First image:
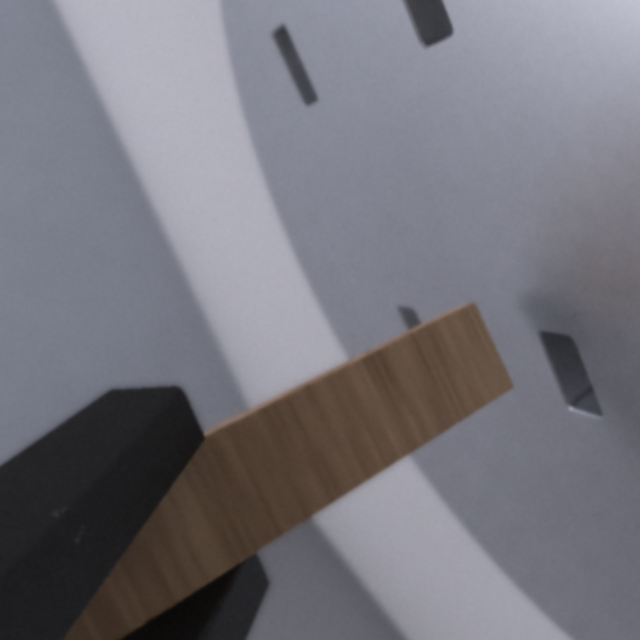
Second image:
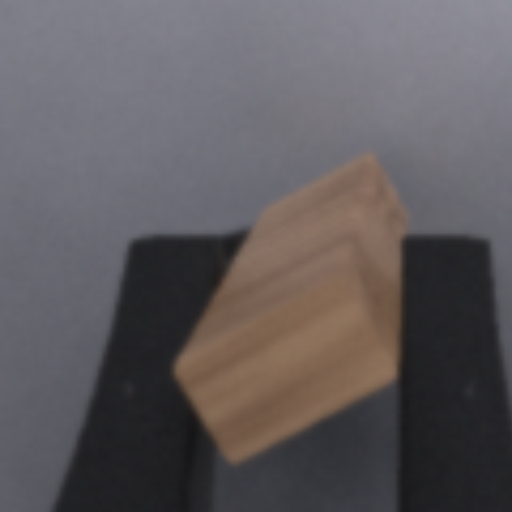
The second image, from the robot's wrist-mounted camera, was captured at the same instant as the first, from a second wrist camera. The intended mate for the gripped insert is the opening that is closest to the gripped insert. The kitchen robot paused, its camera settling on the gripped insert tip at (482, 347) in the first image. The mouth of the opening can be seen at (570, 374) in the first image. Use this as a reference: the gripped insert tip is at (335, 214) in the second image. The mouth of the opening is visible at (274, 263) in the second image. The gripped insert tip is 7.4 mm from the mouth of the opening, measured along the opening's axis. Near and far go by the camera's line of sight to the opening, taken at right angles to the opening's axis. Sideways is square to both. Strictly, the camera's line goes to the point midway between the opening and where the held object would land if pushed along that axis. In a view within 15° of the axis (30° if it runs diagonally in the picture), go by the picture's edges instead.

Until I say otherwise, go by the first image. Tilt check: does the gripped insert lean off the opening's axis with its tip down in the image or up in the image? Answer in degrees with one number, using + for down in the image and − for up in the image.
3

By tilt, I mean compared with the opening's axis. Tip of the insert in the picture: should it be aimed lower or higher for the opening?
higher
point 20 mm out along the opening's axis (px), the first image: (431, 480)
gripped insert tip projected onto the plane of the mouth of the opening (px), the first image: (530, 316)
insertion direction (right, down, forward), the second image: [0.06, -0.27, 0.96]
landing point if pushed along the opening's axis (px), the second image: (343, 199)
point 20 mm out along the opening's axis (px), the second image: (238, 317)
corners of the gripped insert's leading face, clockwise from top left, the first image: (451, 308), (474, 301), (514, 388), (489, 389)

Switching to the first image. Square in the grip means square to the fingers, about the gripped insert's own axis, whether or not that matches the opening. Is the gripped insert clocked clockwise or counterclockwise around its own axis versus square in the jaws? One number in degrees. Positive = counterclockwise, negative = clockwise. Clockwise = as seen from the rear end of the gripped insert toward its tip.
29
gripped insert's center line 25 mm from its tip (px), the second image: (316, 273)
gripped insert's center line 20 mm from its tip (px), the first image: (310, 443)

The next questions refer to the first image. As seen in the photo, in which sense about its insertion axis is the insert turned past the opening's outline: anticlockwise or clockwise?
anticlockwise

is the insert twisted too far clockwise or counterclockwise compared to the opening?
counterclockwise
